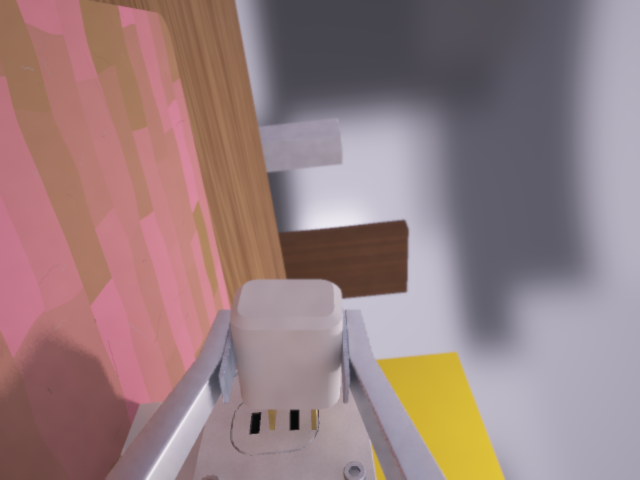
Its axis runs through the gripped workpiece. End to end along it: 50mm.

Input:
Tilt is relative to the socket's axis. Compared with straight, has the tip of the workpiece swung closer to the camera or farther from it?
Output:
farther
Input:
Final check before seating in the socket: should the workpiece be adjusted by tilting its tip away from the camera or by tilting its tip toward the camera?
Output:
It should be adjusted by tilting its tip 3.4° toward the camera.
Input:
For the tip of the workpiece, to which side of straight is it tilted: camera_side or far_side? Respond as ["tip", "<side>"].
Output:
["tip", "far_side"]
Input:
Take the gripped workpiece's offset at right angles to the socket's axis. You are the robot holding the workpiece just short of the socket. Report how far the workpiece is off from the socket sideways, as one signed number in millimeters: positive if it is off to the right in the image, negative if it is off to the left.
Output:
+5.6 mm
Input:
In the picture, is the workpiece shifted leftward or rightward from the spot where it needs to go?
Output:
It's shifted rightward.
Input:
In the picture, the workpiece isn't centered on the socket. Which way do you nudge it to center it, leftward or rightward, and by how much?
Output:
Leftward, 5.6 mm
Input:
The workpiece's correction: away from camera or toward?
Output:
Away from the camera.
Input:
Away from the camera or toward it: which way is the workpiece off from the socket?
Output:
toward
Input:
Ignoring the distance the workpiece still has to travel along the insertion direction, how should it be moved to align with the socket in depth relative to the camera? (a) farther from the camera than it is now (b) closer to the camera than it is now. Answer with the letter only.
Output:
a
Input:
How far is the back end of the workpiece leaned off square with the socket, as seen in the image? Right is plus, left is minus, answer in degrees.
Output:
4.9°
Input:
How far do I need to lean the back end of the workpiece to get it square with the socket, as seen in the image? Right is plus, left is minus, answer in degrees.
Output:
-4.9°
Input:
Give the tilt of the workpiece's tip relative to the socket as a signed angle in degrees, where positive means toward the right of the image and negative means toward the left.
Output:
-4.9°
